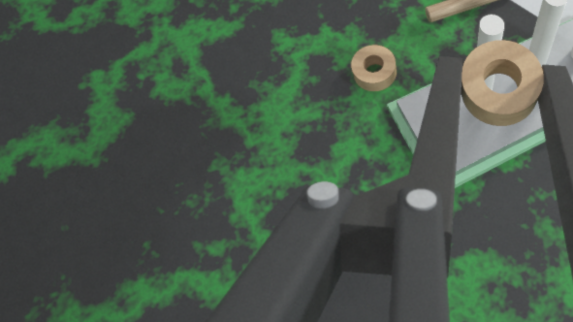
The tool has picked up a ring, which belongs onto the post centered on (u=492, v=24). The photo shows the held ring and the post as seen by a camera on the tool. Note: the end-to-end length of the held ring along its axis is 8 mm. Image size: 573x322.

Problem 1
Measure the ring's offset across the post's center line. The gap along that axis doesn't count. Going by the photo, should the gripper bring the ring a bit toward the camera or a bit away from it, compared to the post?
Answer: A bit away from the camera, 43.8 mm.
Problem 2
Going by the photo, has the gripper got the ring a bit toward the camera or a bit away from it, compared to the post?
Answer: A bit toward the camera, 43.8 mm.
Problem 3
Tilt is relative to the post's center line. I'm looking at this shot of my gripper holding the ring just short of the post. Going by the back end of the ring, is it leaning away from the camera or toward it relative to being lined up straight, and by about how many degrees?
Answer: Toward the camera, 3.9°
